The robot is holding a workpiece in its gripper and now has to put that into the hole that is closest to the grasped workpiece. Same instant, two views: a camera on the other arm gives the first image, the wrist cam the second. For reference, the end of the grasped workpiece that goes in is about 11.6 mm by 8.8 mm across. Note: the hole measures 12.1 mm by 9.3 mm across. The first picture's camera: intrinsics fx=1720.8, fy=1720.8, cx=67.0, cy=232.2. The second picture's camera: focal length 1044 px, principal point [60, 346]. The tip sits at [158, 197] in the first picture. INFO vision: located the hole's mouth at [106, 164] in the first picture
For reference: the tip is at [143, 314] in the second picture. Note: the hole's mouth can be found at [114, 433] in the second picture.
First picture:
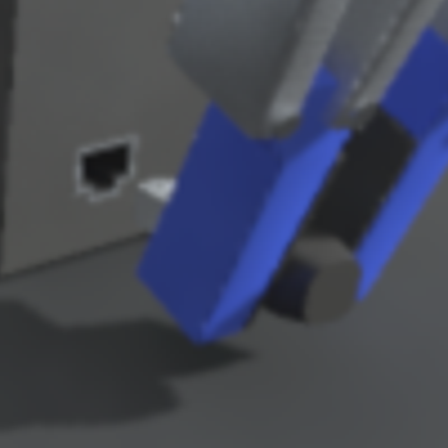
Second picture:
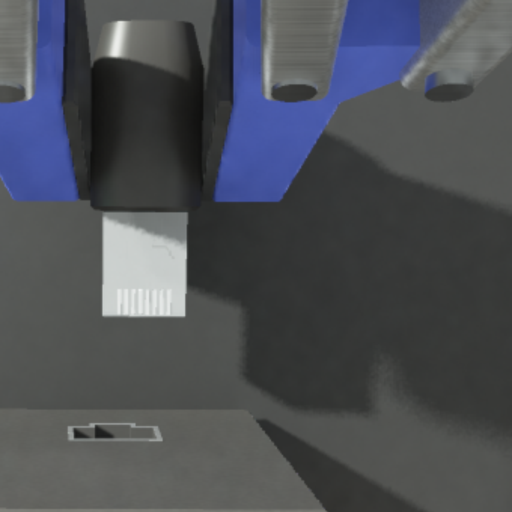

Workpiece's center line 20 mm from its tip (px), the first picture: [241, 242]
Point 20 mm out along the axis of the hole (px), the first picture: [182, 205]
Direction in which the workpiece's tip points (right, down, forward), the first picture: [-0.64, -0.37, 0.68]
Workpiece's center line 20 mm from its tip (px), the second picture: [145, 174]
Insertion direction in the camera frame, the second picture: [0.00, 0.99, 0.16]
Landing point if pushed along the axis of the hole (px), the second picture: [141, 436]
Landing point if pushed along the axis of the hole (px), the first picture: [89, 160]

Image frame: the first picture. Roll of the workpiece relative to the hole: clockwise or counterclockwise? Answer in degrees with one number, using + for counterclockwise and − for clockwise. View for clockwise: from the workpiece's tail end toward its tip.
-4.4

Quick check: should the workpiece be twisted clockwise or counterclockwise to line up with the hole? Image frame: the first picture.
counterclockwise

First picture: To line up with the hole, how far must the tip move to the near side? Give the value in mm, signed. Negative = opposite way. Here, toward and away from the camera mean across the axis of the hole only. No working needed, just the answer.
-4

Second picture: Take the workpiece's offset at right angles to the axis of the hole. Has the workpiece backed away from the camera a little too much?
No
